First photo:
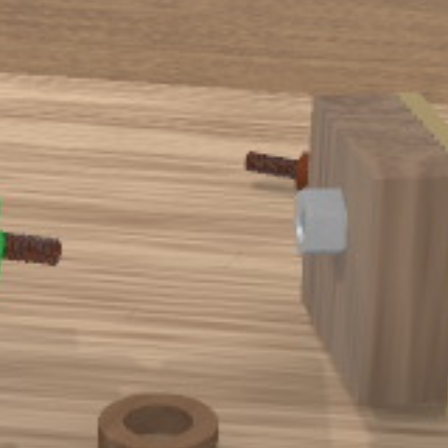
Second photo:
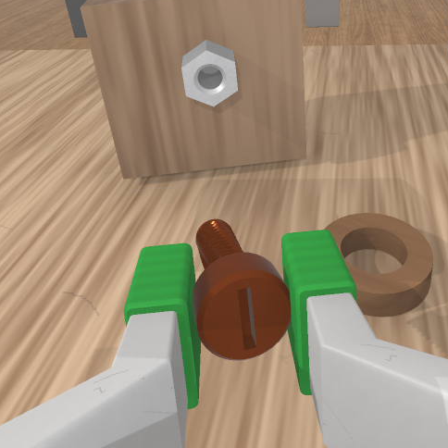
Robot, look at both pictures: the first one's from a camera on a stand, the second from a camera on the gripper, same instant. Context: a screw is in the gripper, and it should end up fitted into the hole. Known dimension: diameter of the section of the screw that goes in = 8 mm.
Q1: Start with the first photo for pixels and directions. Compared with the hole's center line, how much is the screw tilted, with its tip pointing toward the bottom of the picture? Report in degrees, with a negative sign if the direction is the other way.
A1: 8.8

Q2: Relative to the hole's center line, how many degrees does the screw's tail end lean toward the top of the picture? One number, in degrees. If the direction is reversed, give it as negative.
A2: 8.8

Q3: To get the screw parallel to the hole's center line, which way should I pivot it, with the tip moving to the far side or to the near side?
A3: Near side

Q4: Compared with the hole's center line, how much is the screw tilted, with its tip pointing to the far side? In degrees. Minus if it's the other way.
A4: 15.9

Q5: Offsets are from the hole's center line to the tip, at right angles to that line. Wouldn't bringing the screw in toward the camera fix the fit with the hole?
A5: Yes

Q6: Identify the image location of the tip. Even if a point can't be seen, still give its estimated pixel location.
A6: x=56, y=252

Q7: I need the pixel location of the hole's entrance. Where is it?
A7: x=300, y=222

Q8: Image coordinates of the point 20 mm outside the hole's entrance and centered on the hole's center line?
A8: x=232, y=225

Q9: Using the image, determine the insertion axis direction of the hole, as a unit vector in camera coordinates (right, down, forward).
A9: [0.97, -0.03, 0.24]

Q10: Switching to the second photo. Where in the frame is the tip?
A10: x=213, y=235

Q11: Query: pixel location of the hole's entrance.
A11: x=210, y=79

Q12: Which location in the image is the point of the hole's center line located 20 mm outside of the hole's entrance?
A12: x=210, y=105

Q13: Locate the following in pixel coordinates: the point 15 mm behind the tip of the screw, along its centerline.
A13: x=228, y=272

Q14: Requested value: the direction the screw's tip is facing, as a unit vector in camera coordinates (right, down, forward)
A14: [-0.25, -0.19, 0.95]

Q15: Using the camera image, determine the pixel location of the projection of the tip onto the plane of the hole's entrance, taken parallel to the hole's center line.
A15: x=210, y=97

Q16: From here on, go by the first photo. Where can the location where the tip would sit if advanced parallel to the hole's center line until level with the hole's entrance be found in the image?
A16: x=298, y=243

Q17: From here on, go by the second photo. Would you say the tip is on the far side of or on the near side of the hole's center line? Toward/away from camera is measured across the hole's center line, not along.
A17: Far side

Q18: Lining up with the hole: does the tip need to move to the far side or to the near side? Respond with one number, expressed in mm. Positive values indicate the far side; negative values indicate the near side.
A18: -6.5
